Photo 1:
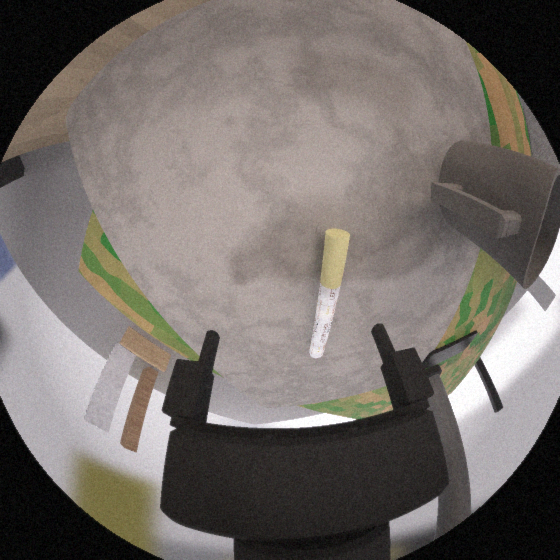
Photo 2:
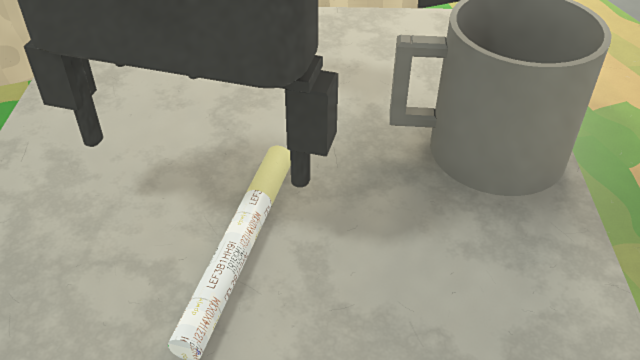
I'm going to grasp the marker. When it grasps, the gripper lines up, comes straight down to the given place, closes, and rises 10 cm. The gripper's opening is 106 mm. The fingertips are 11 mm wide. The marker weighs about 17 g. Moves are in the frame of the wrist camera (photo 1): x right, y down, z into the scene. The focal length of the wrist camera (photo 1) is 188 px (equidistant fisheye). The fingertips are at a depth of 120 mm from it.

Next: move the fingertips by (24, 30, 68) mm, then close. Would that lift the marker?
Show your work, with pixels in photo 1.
Open fingertips: (264, 344) and (360, 338)
Their height above the table: 7 mm
Way in: clear.
The fingers overlap it by 9 mm from their tips.
Width at the pads: 15 mm
Once gripped, the pads press on it about 5° from head-on.
Weight: about 17 g
Center of mass: (325, 309), 51 mm horizontally from the middle of where it's gripped
The pads can hold that.
Answer: Yes

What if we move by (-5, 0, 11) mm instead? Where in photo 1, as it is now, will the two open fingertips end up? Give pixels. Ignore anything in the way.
(218, 329) and (359, 324)

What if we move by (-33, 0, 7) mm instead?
(182, 328) and (325, 328)

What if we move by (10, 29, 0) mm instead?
(236, 373) and (378, 363)
